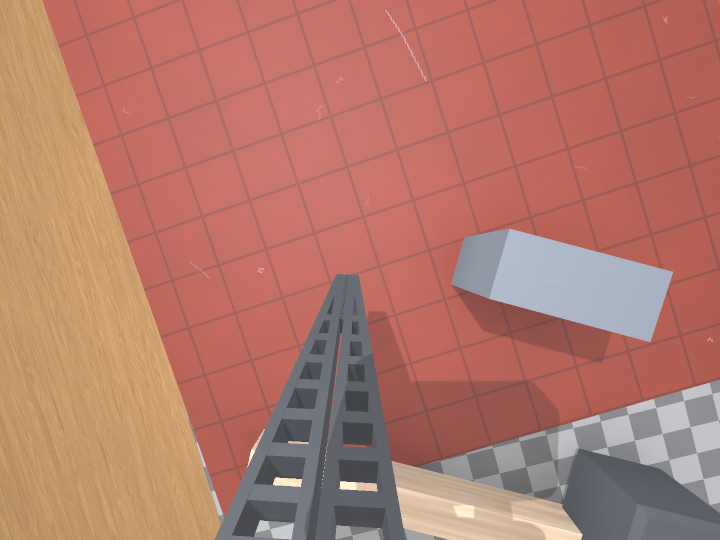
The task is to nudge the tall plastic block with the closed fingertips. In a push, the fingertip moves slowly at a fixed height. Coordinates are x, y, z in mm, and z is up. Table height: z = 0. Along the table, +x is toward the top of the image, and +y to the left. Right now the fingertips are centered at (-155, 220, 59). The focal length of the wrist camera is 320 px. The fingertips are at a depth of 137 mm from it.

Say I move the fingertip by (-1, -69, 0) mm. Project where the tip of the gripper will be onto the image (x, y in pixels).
(511, 283)

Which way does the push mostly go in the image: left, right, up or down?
right

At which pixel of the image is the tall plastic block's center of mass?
(539, 279)

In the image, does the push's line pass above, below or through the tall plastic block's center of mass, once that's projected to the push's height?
Through it

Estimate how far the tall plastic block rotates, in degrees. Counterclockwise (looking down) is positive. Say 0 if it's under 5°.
0

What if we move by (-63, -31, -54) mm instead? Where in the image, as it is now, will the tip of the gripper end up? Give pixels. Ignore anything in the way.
(405, 378)

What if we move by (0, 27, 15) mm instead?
(275, 284)

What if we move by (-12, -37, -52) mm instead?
(417, 294)

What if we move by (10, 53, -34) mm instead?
(253, 256)

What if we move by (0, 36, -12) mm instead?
(272, 279)

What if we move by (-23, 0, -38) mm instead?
(353, 317)

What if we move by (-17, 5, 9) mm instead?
(334, 325)

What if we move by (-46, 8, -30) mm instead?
(336, 363)
